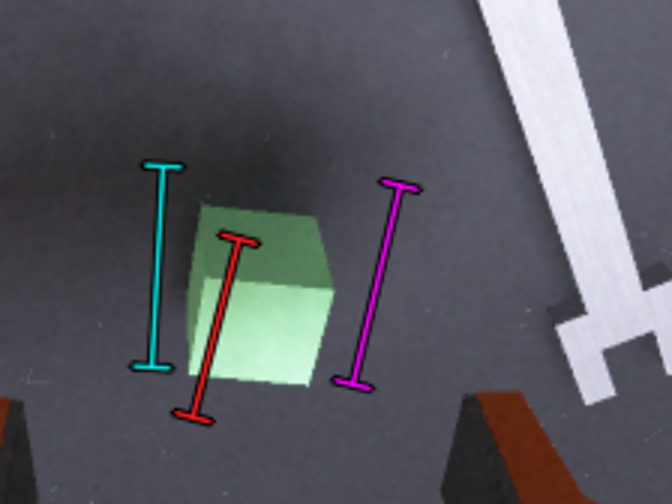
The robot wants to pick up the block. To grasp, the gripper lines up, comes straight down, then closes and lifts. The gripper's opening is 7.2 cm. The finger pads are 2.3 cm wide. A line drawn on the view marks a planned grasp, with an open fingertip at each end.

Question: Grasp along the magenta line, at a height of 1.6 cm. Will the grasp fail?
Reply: Yes
